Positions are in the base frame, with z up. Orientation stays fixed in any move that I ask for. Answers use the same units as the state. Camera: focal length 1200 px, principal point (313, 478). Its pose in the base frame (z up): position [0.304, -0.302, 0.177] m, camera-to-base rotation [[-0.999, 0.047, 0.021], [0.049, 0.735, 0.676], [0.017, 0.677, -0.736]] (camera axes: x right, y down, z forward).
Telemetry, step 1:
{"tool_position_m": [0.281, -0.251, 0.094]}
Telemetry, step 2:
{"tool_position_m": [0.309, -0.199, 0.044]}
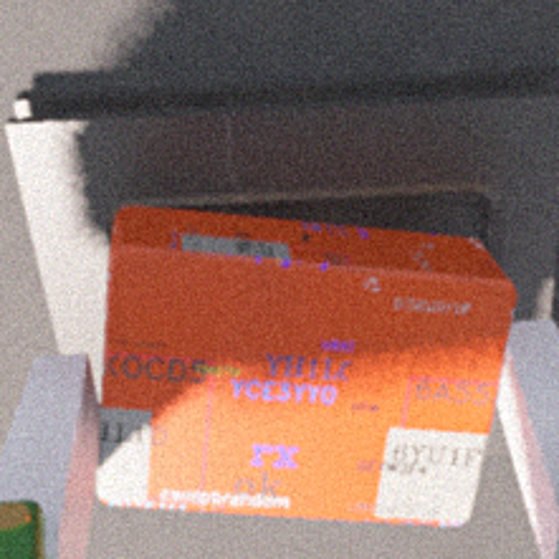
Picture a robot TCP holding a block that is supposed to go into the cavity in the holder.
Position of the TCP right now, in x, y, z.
[0.309, -0.199, 0.044]

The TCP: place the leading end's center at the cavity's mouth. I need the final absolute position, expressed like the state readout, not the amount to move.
[0.306, -0.198, 0.035]
